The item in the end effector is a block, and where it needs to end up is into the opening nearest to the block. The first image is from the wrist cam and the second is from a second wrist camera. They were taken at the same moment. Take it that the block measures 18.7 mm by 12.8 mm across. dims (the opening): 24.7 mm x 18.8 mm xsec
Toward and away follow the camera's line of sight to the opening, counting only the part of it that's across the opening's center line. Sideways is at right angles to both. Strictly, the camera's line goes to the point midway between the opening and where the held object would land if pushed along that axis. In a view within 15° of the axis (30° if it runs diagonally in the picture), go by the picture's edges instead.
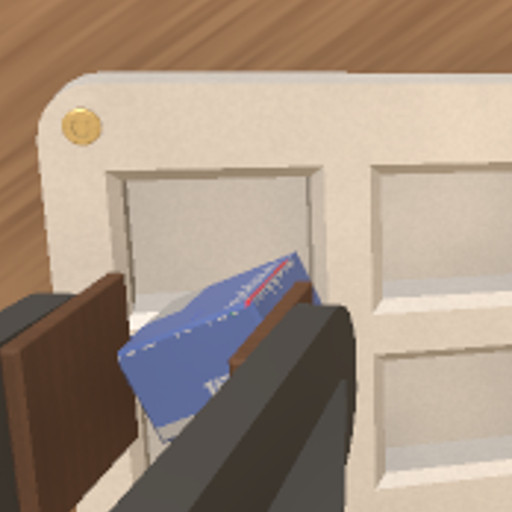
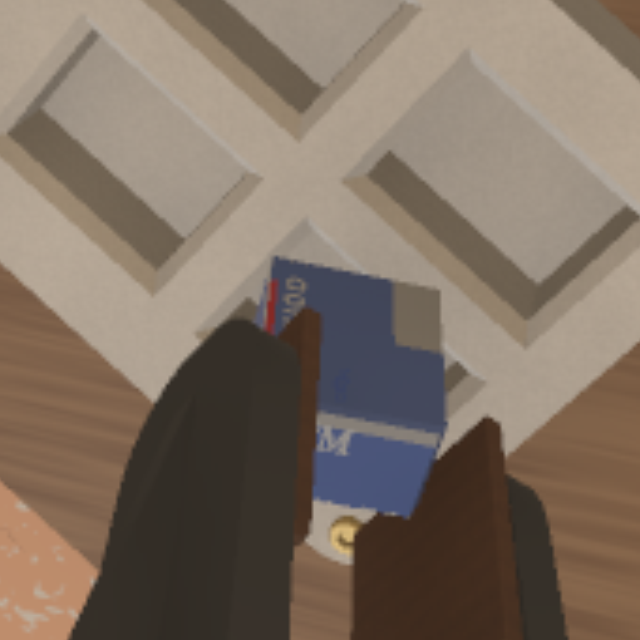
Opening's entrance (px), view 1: (222, 247)
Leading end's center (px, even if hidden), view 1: (257, 315)
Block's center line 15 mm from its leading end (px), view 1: (221, 355)
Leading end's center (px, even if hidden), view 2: (342, 313)
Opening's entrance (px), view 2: (337, 357)
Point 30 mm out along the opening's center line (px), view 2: (249, 518)
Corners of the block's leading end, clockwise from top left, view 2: (277, 257), (433, 289), (405, 366), (254, 337)
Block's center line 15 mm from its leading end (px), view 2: (339, 413)
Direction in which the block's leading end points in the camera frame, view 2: [-0.01, -0.46, 0.89]
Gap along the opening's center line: 5 mm
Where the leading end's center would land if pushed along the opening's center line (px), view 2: (356, 290)
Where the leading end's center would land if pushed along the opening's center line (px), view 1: (255, 303)

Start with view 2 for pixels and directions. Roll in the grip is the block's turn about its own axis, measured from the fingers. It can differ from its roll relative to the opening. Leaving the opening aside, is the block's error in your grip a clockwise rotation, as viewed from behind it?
No

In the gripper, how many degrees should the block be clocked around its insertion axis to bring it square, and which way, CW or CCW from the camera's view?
24° CW

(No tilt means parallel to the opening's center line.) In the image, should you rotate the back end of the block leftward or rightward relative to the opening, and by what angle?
Leftward, 18°

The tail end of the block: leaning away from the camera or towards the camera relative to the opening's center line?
Away

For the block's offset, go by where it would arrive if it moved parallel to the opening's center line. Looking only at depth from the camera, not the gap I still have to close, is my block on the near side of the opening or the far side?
It's on the near side.

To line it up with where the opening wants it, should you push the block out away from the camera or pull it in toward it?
Push out

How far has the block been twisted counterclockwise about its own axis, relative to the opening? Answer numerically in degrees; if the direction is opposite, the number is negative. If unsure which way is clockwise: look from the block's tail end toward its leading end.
24

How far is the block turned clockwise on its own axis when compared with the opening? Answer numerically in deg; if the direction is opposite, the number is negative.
-24

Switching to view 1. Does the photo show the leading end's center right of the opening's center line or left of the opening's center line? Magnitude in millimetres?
Right, 4 mm

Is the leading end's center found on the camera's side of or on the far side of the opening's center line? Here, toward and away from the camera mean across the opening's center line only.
Far side

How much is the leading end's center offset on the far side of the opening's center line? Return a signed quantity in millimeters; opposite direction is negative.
9
